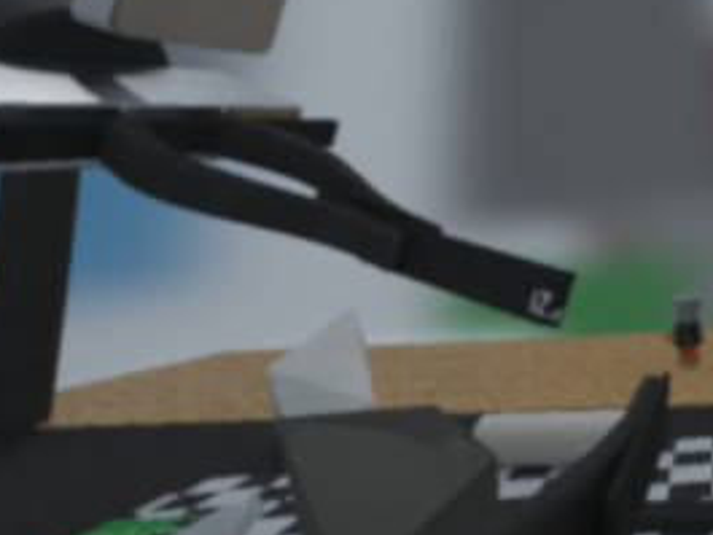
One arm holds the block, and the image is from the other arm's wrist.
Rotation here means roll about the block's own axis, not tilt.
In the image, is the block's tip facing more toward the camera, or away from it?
toward
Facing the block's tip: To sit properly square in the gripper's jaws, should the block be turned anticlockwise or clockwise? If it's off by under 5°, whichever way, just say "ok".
anticlockwise
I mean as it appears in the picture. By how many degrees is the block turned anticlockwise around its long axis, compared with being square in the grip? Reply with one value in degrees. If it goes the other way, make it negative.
-17
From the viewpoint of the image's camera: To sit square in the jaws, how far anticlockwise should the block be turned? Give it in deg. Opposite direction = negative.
+17
